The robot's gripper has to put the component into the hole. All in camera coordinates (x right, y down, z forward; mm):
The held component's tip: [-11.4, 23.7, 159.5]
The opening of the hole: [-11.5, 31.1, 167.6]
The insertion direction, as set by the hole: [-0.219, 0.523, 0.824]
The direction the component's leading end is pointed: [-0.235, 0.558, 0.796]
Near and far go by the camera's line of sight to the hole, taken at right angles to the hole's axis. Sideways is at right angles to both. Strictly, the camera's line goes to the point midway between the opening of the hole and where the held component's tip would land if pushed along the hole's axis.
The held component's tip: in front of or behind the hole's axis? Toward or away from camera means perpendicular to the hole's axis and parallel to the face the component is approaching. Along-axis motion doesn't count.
behind
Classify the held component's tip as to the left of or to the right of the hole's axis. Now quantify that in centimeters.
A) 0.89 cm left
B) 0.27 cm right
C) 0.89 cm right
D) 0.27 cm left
D
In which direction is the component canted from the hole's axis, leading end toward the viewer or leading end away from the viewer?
toward
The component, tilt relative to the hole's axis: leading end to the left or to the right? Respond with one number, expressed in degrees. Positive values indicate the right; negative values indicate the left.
0
